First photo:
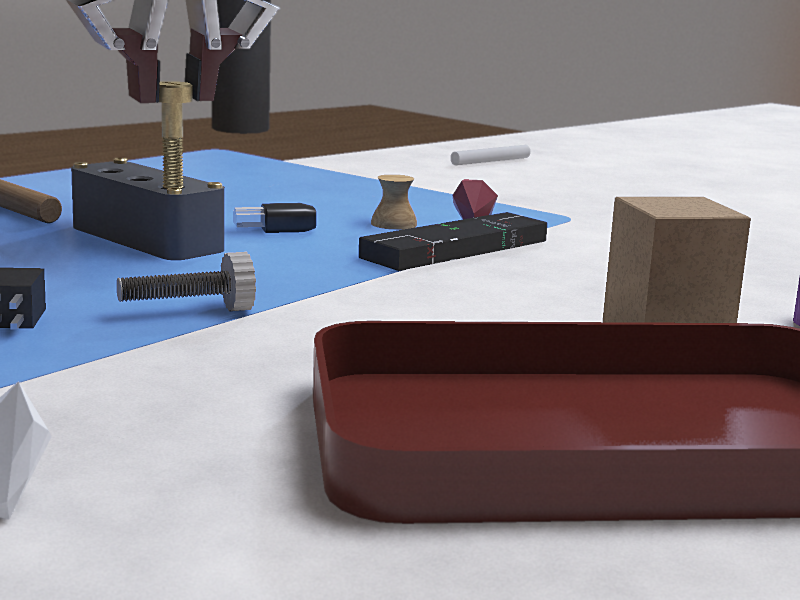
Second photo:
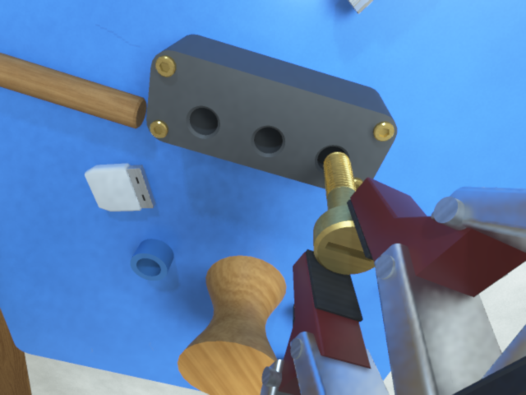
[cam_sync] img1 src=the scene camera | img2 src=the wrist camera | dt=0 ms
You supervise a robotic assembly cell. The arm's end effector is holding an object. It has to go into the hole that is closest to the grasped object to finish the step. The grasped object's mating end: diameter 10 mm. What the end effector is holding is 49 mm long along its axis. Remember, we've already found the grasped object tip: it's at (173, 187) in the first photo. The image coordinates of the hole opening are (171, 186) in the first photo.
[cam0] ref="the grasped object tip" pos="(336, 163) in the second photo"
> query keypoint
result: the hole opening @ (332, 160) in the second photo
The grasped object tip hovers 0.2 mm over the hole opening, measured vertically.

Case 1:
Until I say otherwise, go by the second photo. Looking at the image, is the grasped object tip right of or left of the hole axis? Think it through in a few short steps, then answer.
Tip at (336, 163), hole at (332, 160)
Gap along the axis ≈ 0.2 mm
Pushed straight in, it lands at (336, 162)
Its miss has a component of 4.3 px right
Scale that way ≈ 2.72 px/mm
Offset = 4.3 / 2.72 = 1.6 mm
=> Right

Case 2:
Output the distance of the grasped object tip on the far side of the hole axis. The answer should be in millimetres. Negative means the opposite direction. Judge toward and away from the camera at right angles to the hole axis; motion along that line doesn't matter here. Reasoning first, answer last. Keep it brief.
The second photo: tip at (336, 163), hole at (332, 160)
The first photo: tip at (173, 187), hole at (171, 186)
Let g be the gap along the axis, d the offset away from the second photo's camera, and s the offset to the right in the second photo
s ≈ 1.6 mm
In the second photo it looks 1.2 mm out along the axis: 0.47 g + 0.88 d - 0.01 s = 1.2
In the first photo it looks -0.2 mm out along the axis: 0.98 g - 0.18 d - 0.08 s = -0.2
Solving: g = 0.2 mm, d = 1.3 mm
=> 1.3
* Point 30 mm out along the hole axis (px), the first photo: (170, 124)
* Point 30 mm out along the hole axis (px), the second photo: (338, 206)
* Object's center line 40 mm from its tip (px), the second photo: (346, 230)
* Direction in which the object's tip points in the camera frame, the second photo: [0.13, -0.56, 0.82]
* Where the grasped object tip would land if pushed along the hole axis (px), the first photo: (173, 187)
